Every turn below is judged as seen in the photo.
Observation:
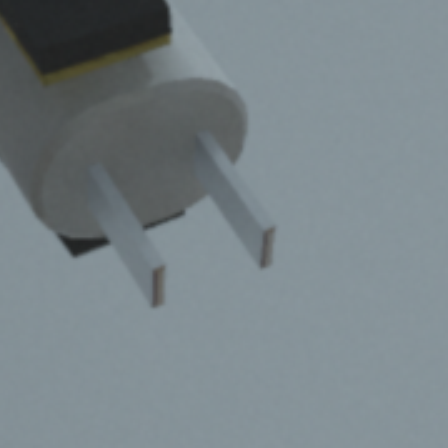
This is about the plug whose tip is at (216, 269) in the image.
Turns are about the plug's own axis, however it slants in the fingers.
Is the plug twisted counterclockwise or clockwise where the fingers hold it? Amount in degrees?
clockwise, 4°
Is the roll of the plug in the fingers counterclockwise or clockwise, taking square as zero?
clockwise
